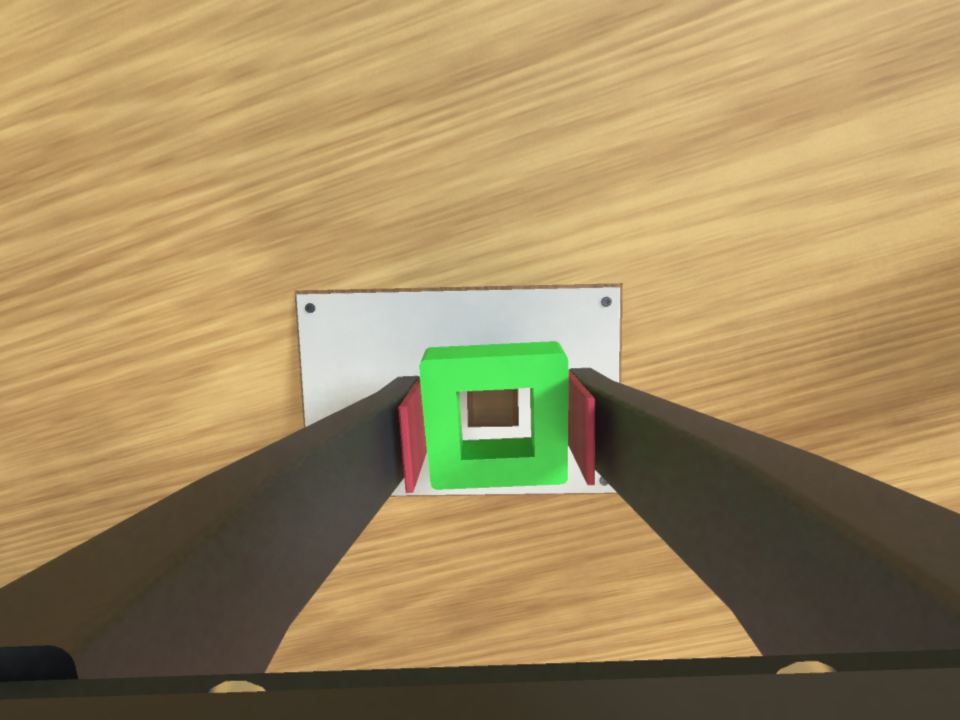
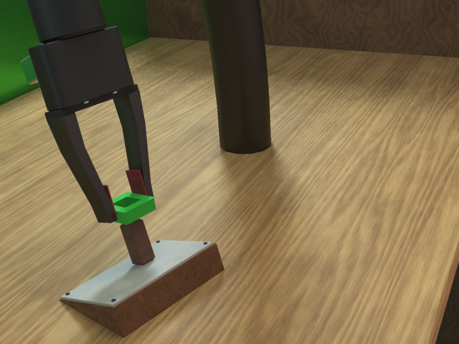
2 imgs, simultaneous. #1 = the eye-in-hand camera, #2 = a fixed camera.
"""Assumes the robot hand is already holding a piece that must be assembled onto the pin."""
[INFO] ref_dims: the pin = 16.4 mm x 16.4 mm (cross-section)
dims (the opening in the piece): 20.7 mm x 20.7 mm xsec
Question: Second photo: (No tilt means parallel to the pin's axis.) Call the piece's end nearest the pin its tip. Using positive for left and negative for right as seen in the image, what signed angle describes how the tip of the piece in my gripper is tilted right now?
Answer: 6°

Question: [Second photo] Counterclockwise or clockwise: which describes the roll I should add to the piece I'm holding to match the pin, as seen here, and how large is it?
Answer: Clockwise, 2°.

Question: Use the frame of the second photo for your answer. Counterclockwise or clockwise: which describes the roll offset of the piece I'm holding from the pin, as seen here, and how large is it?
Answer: Counterclockwise, 2°.

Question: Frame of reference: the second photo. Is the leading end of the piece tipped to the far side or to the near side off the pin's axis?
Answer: far side

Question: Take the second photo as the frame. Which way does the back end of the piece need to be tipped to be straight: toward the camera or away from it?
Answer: The back end needs to be tipped away from the camera.

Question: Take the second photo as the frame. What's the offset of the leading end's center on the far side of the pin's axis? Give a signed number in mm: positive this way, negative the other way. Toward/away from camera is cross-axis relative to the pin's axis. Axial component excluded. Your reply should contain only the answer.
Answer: +0.8

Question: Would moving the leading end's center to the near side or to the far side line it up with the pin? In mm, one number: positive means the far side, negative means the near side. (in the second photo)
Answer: -0.8
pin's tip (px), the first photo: x=492, y=403
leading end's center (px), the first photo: x=495, y=407
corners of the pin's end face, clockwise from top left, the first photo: x=472, y=384, x=512, y=383, x=512, y=422, x=473, y=422
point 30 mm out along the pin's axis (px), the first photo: x=493, y=428
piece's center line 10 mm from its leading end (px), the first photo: x=496, y=421
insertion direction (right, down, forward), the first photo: [0.02, -0.13, 0.99]
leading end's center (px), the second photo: x=128, y=213
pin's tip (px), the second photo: x=130, y=221
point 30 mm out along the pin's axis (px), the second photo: x=120, y=192
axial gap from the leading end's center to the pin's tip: 7.5 mm
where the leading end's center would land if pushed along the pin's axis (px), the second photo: x=130, y=220
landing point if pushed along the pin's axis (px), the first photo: x=495, y=401
